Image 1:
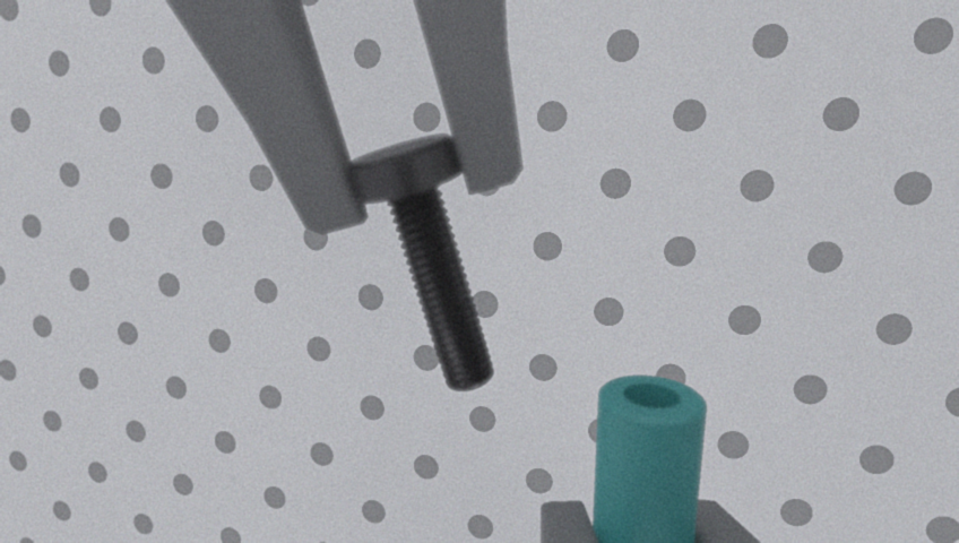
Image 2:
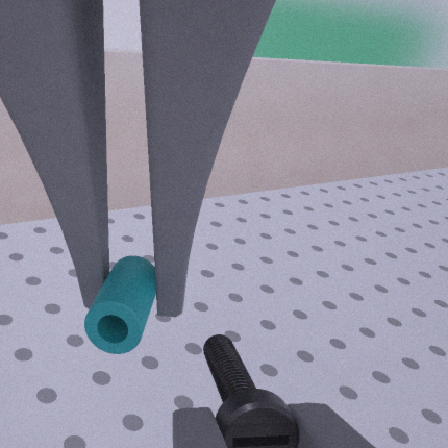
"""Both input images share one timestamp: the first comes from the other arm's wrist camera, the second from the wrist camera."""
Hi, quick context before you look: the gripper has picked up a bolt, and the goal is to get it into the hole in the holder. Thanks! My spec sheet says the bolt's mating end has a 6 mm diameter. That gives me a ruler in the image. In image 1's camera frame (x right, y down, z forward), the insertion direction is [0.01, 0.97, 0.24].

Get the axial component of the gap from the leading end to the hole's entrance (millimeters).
2.1 mm
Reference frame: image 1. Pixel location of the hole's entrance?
[651, 395]
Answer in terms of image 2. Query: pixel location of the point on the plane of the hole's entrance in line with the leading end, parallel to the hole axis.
[218, 342]
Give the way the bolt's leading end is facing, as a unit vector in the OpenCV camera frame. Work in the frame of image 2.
[-0.03, -0.18, 0.98]
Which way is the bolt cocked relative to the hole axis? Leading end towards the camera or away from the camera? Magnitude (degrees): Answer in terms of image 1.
Away, 8°
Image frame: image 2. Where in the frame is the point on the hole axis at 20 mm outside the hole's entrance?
[85, 391]
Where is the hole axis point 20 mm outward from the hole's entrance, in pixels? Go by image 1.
[662, 226]
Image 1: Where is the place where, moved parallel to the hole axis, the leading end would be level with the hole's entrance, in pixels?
[471, 394]
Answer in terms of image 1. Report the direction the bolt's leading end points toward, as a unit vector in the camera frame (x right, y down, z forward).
[0.26, 0.91, 0.33]
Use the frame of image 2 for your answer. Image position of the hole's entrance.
[112, 329]
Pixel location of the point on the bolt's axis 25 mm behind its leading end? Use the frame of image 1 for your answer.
[407, 173]
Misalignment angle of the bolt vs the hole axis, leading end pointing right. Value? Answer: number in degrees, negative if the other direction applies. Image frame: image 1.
13
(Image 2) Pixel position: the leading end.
[218, 348]
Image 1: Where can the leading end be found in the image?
[470, 378]
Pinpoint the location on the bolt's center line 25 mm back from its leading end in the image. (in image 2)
[255, 429]
